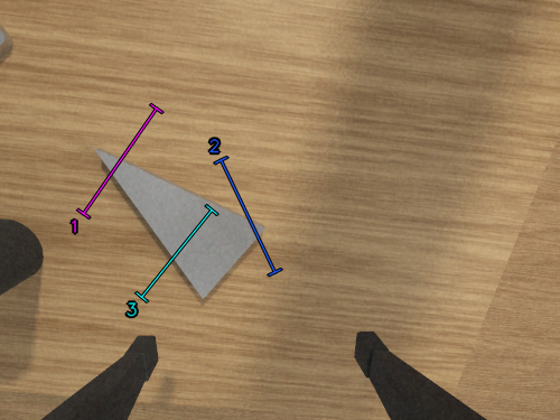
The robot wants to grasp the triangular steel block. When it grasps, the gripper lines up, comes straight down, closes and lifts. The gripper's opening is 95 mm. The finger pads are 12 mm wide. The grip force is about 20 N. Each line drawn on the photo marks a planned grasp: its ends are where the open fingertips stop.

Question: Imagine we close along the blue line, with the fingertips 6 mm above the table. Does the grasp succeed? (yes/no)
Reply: no
